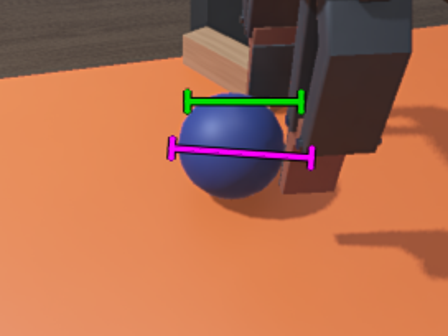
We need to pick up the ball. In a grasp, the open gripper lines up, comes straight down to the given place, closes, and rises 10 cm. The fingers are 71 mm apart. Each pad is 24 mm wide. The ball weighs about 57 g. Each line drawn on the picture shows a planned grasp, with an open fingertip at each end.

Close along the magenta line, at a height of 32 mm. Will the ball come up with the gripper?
Yes
